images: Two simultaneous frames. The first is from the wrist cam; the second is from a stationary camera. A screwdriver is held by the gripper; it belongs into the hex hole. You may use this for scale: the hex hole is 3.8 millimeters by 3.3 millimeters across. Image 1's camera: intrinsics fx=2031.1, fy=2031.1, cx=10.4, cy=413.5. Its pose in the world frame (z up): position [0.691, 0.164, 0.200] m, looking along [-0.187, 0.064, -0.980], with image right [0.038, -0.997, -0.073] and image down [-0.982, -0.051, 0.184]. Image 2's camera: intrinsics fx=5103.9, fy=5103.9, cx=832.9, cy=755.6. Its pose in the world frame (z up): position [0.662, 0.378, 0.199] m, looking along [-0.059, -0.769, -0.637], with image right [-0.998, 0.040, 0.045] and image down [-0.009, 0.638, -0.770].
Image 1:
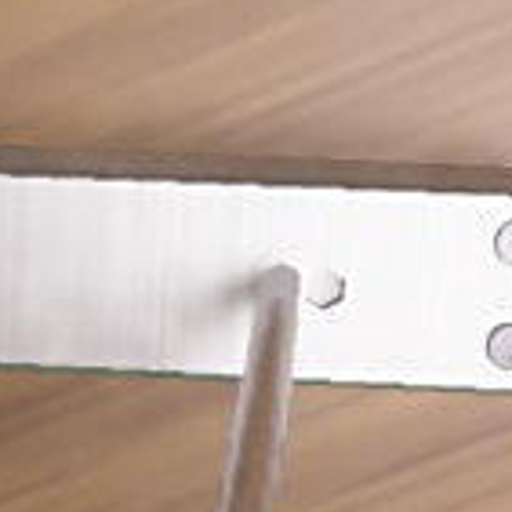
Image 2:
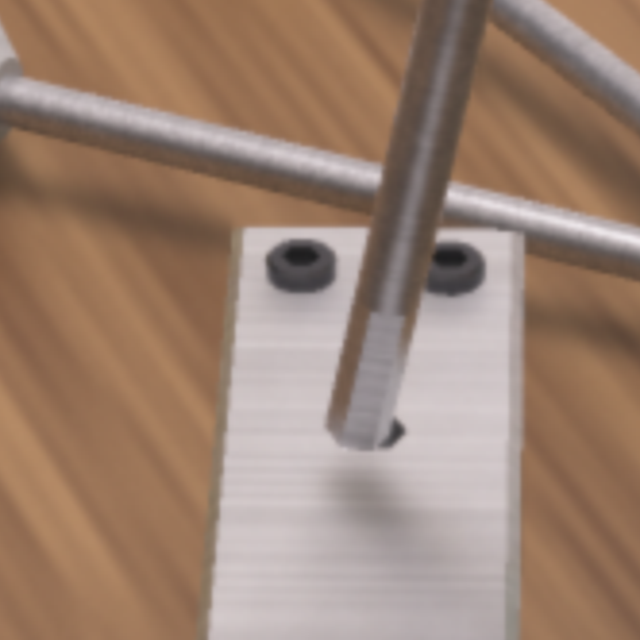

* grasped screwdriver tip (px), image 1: (282, 281)
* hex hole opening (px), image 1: (325, 289)
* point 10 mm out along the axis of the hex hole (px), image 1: (335, 305)
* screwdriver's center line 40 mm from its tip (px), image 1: (252, 471)
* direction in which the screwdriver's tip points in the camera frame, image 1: [0.17, -0.36, 0.92]
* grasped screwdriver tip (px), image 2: (356, 433)
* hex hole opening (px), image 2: (373, 431)
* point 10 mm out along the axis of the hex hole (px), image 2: (371, 280)
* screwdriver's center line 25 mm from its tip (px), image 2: (440, 71)
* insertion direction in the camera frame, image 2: [-0.04, 0.77, 0.64]
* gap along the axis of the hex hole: 0.3 cm
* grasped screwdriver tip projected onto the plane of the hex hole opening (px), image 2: (356, 471)
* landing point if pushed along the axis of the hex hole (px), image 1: (280, 277)
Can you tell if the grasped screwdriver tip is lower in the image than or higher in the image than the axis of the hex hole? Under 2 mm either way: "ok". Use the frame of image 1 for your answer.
ok
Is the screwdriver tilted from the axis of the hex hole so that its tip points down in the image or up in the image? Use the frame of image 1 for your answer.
up
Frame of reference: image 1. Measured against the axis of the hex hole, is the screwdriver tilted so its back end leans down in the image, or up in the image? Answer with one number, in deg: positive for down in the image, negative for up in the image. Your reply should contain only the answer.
11
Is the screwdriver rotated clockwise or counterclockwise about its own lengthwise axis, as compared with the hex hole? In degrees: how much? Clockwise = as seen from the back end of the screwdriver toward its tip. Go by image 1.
counterclockwise, 1°
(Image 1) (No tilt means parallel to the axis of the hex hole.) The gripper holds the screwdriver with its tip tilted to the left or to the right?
The tip is tilted to the right.
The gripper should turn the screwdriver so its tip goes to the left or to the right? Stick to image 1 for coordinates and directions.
So the tip goes to the left.
